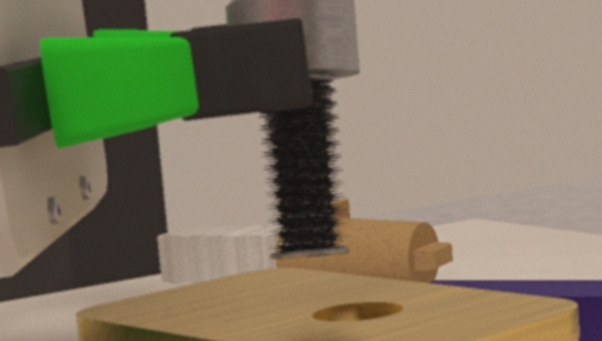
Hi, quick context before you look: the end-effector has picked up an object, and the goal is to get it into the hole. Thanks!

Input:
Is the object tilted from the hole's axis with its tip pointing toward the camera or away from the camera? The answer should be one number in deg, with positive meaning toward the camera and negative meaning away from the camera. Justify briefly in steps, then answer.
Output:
If it were straight, the object would be seen about 81° from end-on
It's seen about 89° from end-on
Its rear end leans 89 - 81 = 8° away from the camera, so its tip points toward the camera
=> +8
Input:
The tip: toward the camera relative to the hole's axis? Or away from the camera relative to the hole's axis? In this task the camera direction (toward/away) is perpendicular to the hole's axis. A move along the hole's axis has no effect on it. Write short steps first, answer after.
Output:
Tip at (309, 256), hole at (357, 311)
Gap along the axis ≈ 9.5 mm
Pushed straight in, it lands at (313, 304)
Its miss has a component of 10.6 px away from the camera
Scale that way ≈ 1.02 px/mm
Offset = 10.6 / 1.02 = 10.4 mm
=> away
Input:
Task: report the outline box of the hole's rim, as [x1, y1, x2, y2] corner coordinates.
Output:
[311, 301, 403, 321]
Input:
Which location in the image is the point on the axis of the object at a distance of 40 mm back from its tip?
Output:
(293, 50)
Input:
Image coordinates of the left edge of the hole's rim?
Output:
(311, 315)
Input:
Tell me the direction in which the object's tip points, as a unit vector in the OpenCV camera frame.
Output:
[0.08, 1.00, 0.00]
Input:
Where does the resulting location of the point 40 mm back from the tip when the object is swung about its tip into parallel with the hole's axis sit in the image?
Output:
(292, 49)
